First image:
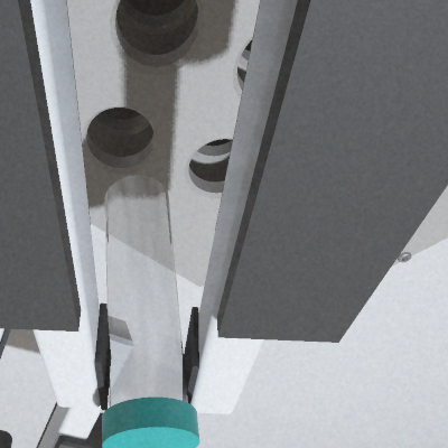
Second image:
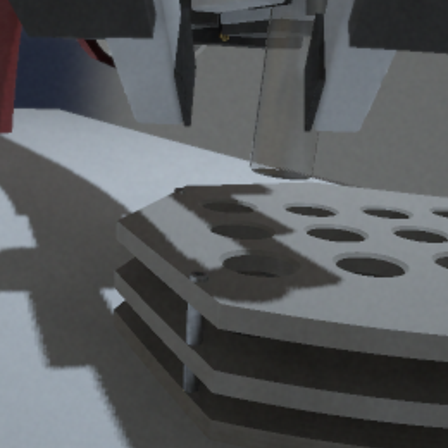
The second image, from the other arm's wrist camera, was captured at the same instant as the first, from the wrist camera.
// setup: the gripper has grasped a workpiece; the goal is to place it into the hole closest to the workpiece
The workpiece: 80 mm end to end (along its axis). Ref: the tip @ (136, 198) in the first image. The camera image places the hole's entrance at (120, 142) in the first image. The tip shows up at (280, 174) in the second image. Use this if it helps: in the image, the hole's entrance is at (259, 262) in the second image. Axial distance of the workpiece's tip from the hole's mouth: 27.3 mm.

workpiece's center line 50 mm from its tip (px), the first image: (144, 339)
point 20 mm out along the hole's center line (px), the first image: (119, 186)
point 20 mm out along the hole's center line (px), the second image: (266, 199)
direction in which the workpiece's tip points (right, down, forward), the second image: [-0.13, 0.99, 0.07]
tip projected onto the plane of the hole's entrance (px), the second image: (271, 259)
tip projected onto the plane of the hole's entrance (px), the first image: (137, 136)

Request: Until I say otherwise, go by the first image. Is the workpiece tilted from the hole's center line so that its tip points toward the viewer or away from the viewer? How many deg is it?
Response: toward, 0.3°

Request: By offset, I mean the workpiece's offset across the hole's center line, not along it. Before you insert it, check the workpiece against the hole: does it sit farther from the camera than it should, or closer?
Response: Closer

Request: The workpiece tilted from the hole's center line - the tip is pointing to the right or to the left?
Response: left

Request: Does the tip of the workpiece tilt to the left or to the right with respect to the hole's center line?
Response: left

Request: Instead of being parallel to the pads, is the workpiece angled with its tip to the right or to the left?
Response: left

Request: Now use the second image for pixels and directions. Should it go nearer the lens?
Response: Yes

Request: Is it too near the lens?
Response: No

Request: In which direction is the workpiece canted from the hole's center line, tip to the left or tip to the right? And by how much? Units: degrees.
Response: left, 2.5°

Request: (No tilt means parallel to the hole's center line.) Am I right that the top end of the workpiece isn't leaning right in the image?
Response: No
